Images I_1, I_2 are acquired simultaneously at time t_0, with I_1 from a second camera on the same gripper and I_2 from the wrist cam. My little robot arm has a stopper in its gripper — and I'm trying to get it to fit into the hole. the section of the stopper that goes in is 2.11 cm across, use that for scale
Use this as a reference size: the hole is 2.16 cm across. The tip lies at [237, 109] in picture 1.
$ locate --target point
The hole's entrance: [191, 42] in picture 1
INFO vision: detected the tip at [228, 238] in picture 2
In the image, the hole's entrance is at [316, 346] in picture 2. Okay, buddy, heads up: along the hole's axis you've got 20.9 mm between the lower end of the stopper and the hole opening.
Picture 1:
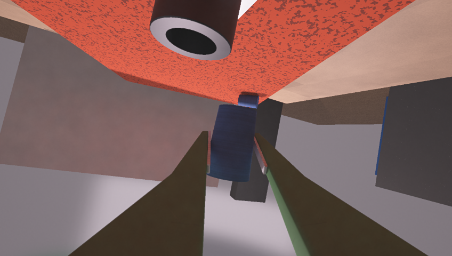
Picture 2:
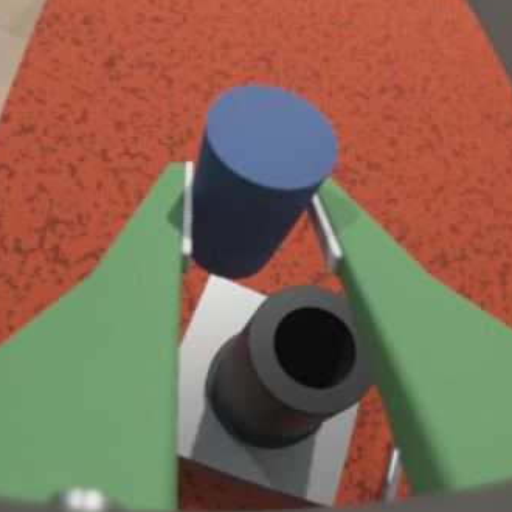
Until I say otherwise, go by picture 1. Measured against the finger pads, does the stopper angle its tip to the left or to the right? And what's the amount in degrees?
8 deg right
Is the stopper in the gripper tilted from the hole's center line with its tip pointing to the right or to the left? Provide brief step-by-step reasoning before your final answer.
Tip at [237, 109]
30 mm back along its center line: [227, 168]
If it were straight, that would be at [226, 168]
The difference has a component of 1.6 px to the right
At about 2.02 px/mm, that's 1.6 / 2.02 = 0.8 mm
Its back end leans asin(0.8 / 30) = 2° that way, so its tip points to the left
Answer: left
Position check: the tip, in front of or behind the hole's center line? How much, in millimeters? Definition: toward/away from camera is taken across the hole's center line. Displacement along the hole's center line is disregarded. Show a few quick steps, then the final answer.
Picture 1: tip at [237, 109], hole at [191, 42]
Picture 2: tip at [228, 238], hole at [316, 346]
Let g be the gap along the axis, d the offset away from picture 1's camera, and s the offset to the right in picture 1
s ≈ 26.8 mm
In picture 1 it looks 23.3 mm out along the axis: 0.91 g + 0.4 d - 0.06 s = 23.3
In picture 2 it looks -28.7 mm across the axis (down is positive): -0.75 d - 0.67 s = -28.7
Solving: g = 21.1 mm, d = 14.3 mm
Answer: 14.3 mm behind
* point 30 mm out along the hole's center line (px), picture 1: [176, 112]
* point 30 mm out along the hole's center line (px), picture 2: [372, 294]
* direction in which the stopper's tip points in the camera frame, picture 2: [-0.22, 0.63, 0.75]
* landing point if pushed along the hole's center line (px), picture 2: [207, 282]
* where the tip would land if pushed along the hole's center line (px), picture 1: [245, 68]
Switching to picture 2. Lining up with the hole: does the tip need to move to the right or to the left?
right
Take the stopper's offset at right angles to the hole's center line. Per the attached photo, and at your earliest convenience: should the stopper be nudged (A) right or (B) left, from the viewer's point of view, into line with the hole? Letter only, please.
A
